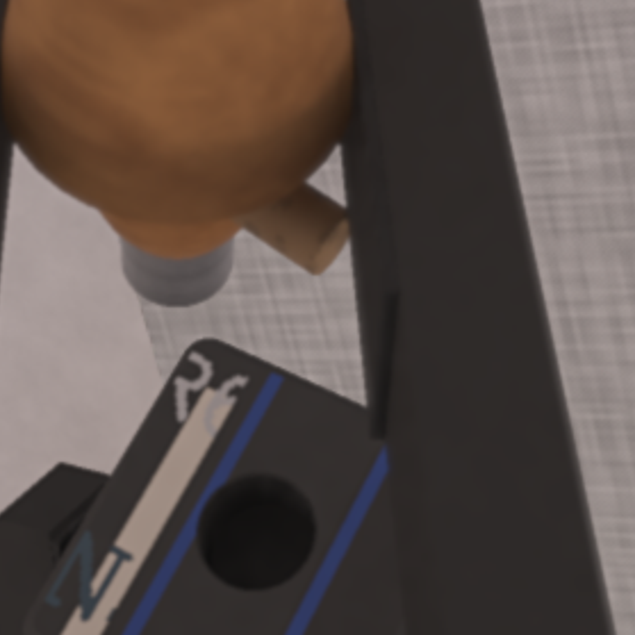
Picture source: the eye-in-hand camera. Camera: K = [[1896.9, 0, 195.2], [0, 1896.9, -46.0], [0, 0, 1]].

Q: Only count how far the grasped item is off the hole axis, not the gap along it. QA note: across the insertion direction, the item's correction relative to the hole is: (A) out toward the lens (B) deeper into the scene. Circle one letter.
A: A
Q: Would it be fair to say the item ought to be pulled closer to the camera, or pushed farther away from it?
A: pulled
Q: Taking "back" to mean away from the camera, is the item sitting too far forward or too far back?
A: too far back
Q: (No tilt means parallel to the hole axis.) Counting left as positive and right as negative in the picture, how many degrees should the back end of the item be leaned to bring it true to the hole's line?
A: 10.2°
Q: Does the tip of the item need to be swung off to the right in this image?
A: Yes.
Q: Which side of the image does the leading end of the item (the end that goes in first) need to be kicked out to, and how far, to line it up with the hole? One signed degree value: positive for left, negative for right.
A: -10.2°
